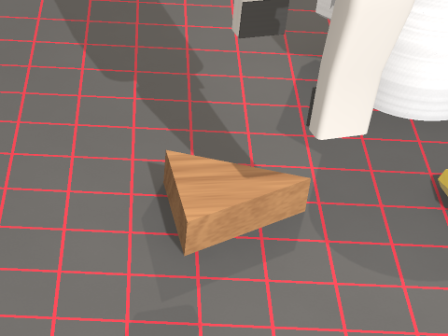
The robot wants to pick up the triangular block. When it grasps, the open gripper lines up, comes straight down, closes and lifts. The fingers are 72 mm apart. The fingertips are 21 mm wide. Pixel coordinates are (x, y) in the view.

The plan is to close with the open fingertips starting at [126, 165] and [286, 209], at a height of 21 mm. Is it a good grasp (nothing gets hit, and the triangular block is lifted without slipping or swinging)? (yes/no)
no
